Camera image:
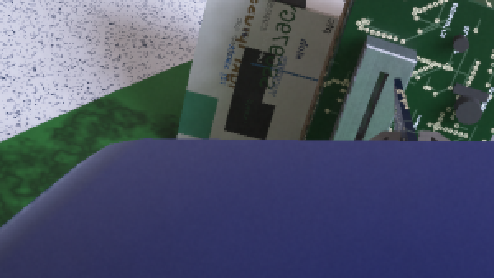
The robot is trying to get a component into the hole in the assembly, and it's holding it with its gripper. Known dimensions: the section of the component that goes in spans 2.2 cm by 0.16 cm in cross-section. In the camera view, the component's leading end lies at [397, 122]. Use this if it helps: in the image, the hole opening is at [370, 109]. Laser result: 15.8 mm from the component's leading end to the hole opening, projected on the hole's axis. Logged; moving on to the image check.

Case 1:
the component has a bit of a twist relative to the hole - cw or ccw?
ccw
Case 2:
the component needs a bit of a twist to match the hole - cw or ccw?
cw
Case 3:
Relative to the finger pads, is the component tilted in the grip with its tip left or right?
left
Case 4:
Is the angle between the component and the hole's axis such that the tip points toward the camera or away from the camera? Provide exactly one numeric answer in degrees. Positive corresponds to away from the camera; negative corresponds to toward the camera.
4
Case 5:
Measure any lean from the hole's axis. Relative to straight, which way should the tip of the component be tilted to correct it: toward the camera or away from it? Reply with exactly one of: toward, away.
toward
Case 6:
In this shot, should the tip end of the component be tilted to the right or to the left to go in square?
It should be tilted to the right.
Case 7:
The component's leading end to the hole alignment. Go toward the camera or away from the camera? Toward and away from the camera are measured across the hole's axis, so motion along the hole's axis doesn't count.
away
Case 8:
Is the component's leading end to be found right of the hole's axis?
yes
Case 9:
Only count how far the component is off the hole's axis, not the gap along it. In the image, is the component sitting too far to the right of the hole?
Yes
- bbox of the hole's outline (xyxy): [352, 71, 388, 146]
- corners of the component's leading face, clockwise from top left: [393, 78], [400, 77], [401, 163], [395, 163]
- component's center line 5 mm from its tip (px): [399, 131]
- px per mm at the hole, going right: 3.9
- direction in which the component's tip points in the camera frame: [-0.10, -0.43, 0.90]
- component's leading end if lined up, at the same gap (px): [368, 141]
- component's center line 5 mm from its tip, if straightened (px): [398, 132]
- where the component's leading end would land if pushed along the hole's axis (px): [396, 91]
